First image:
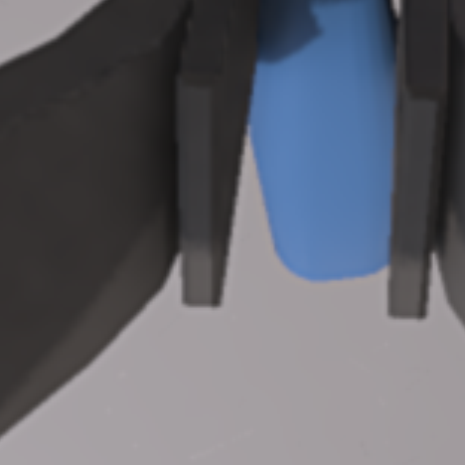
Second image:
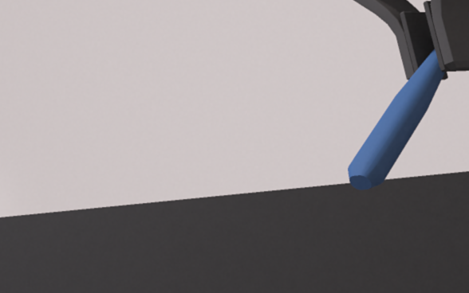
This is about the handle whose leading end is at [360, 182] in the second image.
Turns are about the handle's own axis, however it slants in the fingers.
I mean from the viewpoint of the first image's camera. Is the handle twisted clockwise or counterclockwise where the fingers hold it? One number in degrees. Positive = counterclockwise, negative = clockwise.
10.0
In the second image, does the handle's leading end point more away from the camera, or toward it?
toward
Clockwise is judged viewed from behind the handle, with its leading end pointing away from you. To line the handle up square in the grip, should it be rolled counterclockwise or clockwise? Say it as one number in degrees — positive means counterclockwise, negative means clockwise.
-10.0
